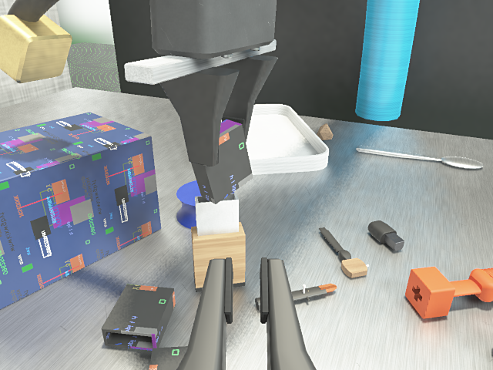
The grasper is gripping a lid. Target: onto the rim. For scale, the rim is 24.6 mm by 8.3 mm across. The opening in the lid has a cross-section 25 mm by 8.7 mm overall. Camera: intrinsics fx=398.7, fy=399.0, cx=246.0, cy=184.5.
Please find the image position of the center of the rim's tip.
(216, 198)
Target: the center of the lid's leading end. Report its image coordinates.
(227, 187)
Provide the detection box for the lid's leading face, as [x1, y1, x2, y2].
[201, 171, 253, 204]
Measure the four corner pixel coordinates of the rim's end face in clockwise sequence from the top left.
(194, 196), (236, 192), (238, 199), (195, 203)
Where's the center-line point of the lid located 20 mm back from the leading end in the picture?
(220, 157)
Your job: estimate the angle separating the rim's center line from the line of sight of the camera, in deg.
61 degrees
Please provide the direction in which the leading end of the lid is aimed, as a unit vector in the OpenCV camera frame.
[0.18, 0.80, 0.57]
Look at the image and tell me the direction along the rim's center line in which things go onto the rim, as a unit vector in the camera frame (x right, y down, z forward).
[-0.01, 0.89, 0.45]
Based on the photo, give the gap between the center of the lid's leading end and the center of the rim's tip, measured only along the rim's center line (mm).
8.0 mm
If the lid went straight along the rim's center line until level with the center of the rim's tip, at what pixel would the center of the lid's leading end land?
(228, 200)
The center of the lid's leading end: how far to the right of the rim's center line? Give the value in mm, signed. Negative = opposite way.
6.6
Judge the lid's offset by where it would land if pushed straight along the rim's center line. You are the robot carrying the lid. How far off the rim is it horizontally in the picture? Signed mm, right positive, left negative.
+6.6 mm
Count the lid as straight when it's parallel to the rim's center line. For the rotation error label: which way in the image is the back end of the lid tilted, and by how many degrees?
Left, 11°
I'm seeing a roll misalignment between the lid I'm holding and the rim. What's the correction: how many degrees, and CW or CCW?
32° CW
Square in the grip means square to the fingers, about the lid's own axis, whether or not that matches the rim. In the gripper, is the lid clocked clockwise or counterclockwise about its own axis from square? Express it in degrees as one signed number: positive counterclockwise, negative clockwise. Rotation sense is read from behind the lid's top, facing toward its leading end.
-26
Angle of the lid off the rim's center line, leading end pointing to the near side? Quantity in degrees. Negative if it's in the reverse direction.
-8
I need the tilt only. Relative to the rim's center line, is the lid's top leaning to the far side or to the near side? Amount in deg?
Near side, 8 degrees
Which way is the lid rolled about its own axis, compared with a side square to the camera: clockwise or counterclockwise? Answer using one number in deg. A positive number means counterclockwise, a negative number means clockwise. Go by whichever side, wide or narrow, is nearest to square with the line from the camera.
33
